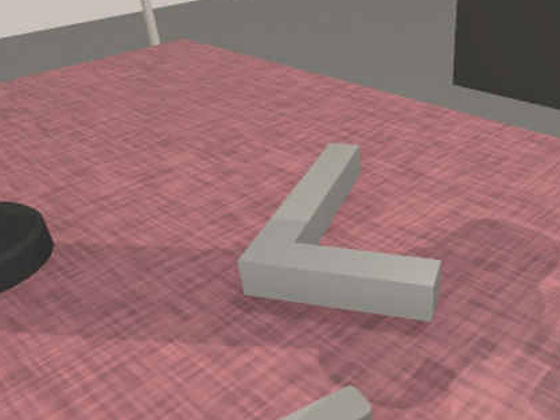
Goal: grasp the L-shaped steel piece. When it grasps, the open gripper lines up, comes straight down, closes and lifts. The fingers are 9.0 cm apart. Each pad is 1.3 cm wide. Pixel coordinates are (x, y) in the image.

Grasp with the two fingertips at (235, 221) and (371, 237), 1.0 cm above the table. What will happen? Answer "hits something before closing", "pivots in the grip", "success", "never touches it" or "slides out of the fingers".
success
